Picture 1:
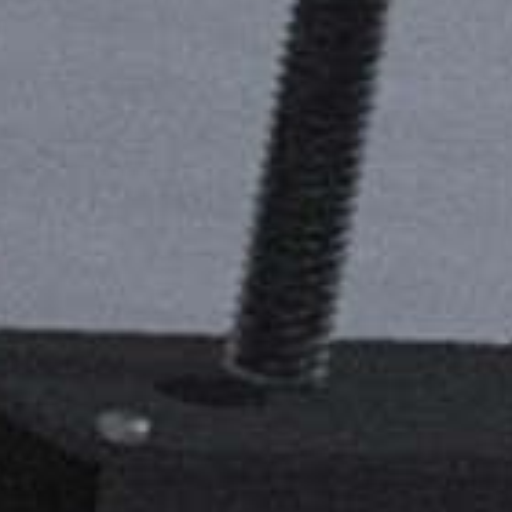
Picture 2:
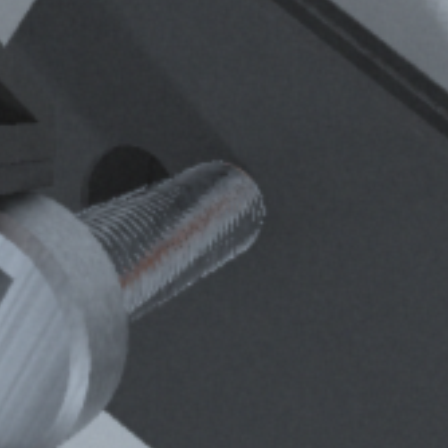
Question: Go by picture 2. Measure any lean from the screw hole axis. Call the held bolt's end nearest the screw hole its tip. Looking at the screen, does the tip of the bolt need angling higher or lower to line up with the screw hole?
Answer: Lower

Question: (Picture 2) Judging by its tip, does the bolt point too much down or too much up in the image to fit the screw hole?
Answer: up

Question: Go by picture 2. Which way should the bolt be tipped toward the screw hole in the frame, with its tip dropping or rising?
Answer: dropping

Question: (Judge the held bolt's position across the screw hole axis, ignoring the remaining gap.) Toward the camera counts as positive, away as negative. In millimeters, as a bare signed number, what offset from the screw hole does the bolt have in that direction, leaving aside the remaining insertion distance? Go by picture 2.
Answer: 12

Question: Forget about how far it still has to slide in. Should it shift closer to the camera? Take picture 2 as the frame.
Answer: No

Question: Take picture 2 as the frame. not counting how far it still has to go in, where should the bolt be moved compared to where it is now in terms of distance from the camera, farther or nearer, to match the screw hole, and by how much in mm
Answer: farther, 12 mm

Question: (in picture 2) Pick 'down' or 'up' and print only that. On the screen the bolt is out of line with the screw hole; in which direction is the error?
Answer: down
